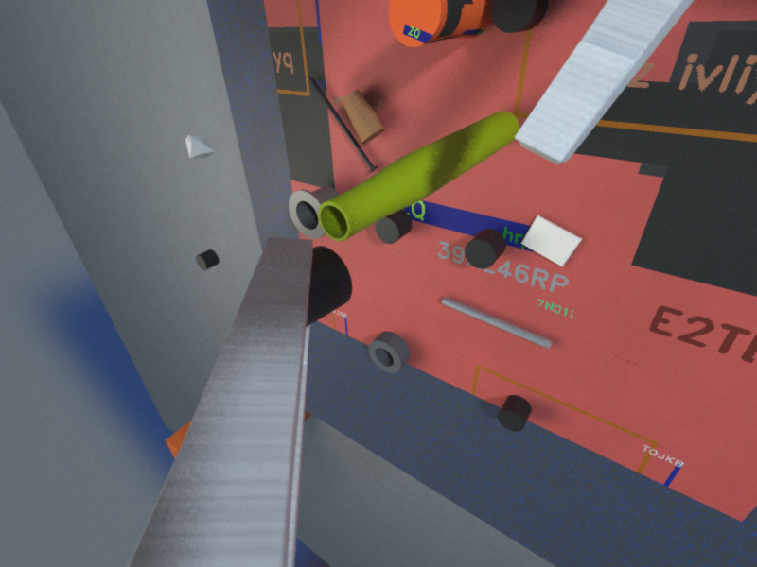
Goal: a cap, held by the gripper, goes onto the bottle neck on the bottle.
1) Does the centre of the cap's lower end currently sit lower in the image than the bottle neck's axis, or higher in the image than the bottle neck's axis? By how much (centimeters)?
lower, 1.2 cm
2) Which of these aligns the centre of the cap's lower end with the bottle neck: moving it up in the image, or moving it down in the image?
up
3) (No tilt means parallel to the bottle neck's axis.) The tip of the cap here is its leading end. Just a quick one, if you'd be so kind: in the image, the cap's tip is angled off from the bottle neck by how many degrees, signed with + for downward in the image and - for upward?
+6°
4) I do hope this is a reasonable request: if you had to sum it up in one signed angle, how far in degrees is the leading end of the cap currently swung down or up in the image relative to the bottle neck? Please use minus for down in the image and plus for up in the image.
-6°
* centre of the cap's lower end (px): x=329, y=275
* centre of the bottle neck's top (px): x=333, y=222
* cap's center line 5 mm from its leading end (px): x=316, y=282
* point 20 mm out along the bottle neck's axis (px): x=282, y=250
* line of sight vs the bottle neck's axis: 48°
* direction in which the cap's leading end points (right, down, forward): [0.64, -0.39, 0.67]
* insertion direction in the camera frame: [0.58, -0.46, 0.67]
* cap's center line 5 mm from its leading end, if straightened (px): x=317, y=284
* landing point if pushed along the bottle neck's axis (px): x=348, y=262
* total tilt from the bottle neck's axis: 6°
